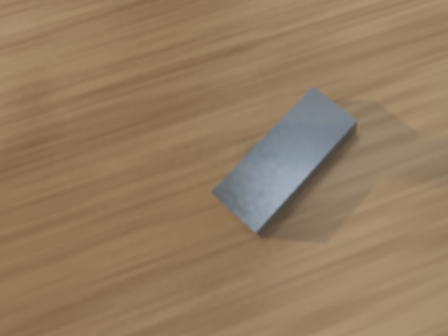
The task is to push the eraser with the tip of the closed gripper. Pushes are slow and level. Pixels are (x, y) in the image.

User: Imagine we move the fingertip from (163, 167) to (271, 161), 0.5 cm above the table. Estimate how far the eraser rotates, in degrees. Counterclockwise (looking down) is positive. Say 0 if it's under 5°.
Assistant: 20
